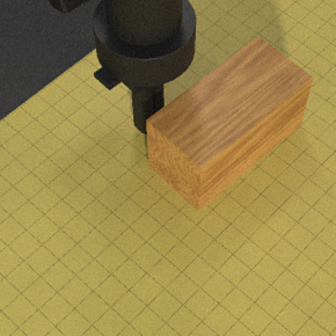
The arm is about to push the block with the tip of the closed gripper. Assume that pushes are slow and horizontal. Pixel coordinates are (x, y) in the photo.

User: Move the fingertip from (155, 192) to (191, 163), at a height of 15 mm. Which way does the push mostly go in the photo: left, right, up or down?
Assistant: right

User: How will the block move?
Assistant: It slides along with almost no turn.
